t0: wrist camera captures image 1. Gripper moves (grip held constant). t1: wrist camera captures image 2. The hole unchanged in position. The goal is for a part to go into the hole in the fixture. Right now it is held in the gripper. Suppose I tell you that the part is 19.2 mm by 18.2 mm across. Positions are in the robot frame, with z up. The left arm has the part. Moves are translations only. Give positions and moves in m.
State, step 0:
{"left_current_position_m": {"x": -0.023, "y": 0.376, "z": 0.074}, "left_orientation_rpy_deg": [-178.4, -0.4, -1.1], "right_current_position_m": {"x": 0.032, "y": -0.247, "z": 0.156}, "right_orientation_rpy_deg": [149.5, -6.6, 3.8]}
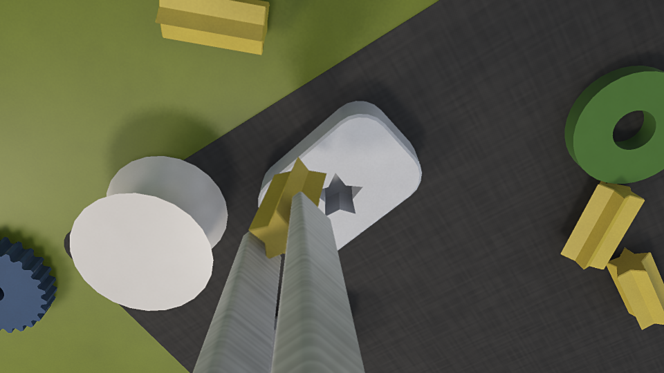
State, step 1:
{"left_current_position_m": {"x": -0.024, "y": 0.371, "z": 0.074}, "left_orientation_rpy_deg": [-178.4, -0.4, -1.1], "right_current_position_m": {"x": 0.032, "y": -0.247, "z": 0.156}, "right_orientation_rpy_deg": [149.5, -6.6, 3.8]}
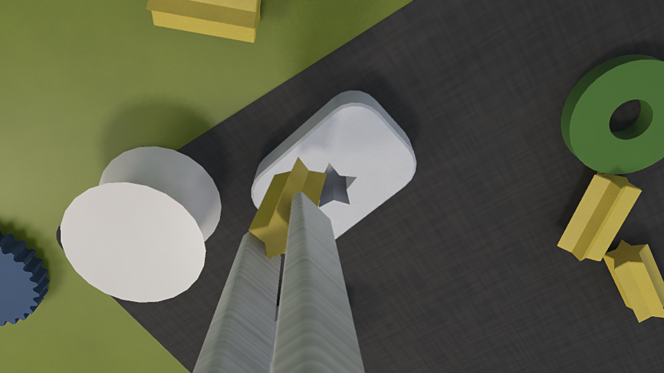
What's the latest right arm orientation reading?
[149.5, -6.6, 3.8]
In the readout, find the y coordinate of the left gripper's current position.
0.371 m
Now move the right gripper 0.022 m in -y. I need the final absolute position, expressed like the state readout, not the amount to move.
{"x": 0.032, "y": -0.269, "z": 0.156}
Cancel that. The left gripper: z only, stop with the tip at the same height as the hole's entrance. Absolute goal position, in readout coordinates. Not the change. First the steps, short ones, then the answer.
Now at {"x": -0.024, "y": 0.371, "z": 0.074}
Move by {"x": 0.000, "y": 0.000, "z": -0.019}
x: -0.024 + 0.000 = -0.024
y: 0.371 + 0.000 = 0.371
z: 0.074 - 0.019 = 0.055
=> {"x": -0.024, "y": 0.371, "z": 0.055}
